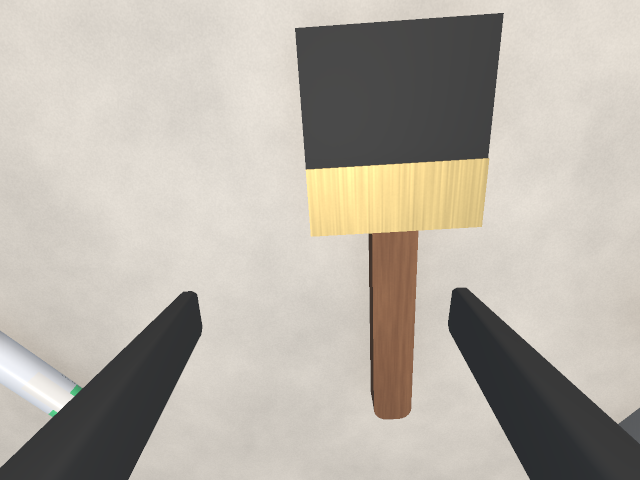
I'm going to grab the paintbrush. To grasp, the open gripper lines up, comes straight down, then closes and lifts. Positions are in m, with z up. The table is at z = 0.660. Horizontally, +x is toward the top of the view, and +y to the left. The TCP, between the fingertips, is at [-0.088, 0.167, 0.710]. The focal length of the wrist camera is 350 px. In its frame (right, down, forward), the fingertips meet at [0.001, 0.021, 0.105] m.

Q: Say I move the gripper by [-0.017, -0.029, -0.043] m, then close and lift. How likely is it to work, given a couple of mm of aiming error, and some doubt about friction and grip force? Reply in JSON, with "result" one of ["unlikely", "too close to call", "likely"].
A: {"result": "likely"}
